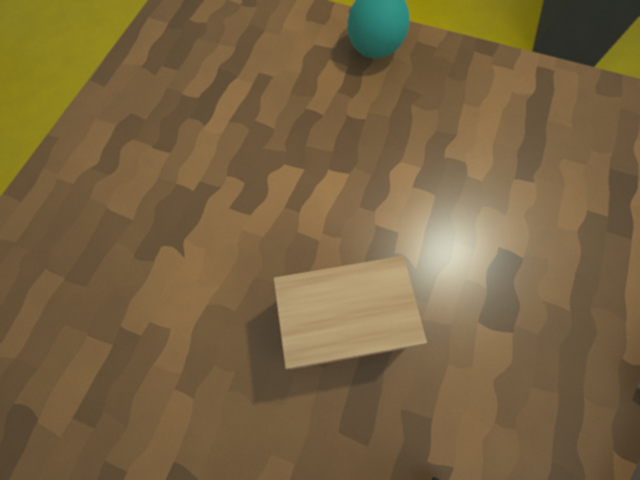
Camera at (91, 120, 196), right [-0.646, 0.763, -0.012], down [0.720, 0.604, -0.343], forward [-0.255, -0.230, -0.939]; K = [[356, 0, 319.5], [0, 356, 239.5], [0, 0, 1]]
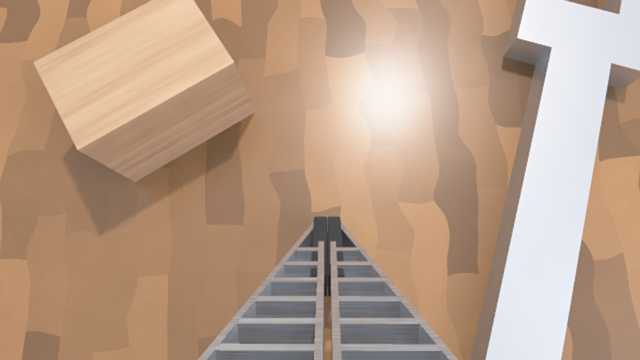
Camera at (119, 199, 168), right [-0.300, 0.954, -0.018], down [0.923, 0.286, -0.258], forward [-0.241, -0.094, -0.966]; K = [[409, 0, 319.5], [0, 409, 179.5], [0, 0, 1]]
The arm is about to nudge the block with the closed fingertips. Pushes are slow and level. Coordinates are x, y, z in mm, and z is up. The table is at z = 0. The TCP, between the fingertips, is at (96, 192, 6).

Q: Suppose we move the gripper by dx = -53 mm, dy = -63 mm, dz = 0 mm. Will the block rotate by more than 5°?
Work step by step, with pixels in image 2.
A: The push goes from (327, 226) to (225, 69).
In image 2, it goes mostly up.
The center of mass is at (157, 90). Projected to the push's height, it's at (170, 106).
The push's line passes right of the center of mass.
Pushing up, right of the center of mass, turns it counterclockwise.
Answer: Yes
